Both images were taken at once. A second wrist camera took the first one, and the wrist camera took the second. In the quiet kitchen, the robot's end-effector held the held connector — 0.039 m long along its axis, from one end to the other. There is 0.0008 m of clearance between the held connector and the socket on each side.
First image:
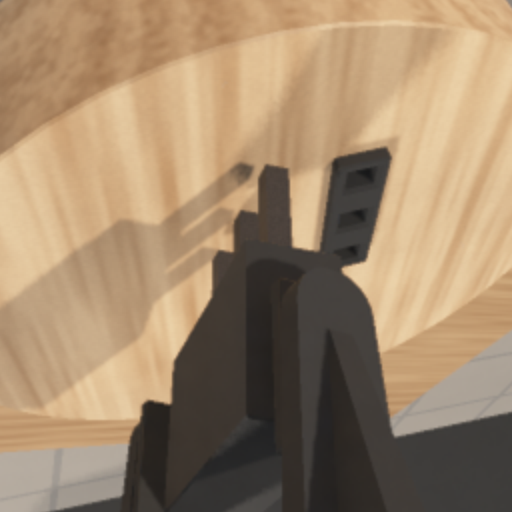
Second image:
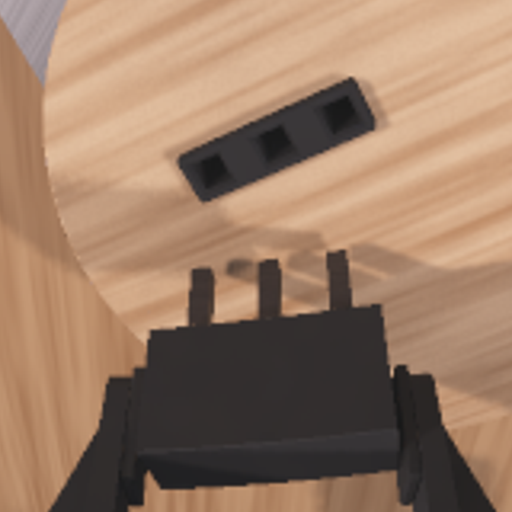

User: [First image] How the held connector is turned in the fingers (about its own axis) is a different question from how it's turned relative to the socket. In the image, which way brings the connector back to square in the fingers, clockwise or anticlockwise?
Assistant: clockwise
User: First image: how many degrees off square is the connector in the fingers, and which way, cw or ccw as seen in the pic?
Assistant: 9.7° ccw
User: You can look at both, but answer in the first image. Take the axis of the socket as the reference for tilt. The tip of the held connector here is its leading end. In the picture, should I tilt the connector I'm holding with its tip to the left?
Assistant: Yes
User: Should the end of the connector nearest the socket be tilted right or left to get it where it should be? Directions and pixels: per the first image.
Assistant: left
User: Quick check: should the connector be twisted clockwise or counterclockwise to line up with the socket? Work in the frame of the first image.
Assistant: counterclockwise
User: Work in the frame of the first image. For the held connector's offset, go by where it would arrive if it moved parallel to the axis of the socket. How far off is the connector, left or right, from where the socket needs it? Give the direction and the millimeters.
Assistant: 16 mm left
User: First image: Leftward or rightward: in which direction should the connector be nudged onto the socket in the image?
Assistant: Rightward
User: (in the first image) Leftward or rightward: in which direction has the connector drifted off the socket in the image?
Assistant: Leftward
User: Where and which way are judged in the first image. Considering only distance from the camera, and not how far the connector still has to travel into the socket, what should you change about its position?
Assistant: Move it farther from the camera
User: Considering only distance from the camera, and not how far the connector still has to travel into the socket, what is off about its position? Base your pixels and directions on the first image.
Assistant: It is too close to the camera
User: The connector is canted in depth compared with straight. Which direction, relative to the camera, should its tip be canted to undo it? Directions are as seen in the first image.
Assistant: Toward the camera
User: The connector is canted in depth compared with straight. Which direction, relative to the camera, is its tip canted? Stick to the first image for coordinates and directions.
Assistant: Away from the camera
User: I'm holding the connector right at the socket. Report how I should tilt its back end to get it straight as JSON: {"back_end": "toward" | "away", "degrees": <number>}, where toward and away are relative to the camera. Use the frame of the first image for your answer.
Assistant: {"back_end": "away", "degrees": 6.0}
